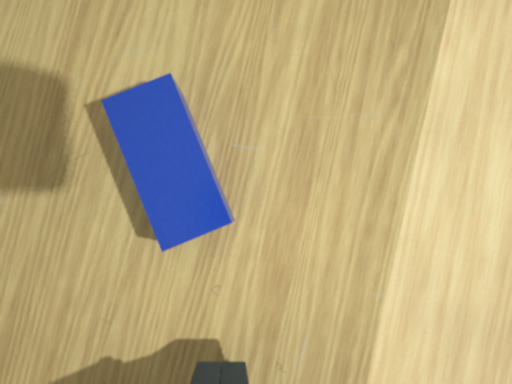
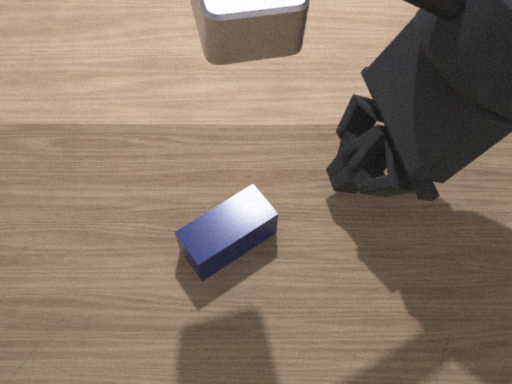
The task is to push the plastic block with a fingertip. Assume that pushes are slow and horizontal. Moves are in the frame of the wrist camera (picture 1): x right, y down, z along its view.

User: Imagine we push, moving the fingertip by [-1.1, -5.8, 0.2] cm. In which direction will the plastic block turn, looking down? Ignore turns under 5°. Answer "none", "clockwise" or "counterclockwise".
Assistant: none

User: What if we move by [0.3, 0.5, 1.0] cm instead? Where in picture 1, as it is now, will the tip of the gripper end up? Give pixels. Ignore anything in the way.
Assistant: [231, 376]
